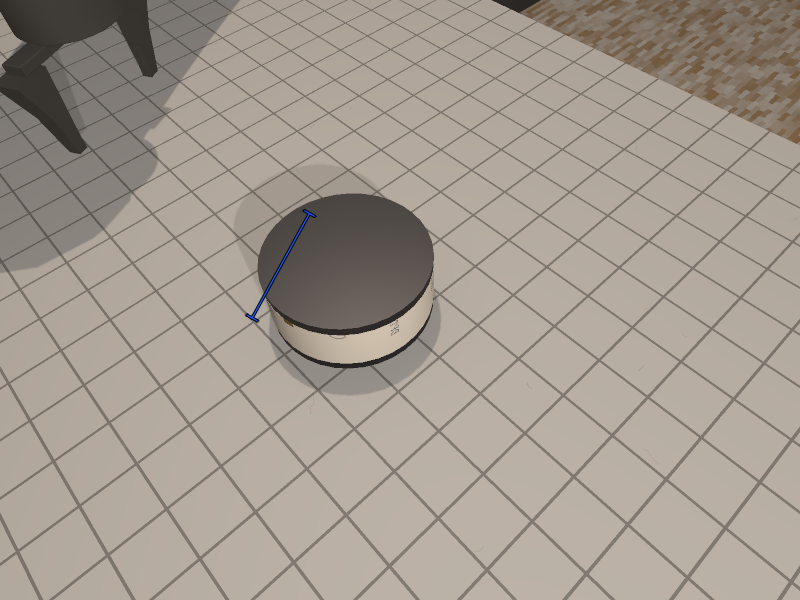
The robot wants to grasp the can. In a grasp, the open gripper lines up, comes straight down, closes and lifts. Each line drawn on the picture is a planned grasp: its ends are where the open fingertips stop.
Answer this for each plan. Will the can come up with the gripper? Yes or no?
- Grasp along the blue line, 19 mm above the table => No
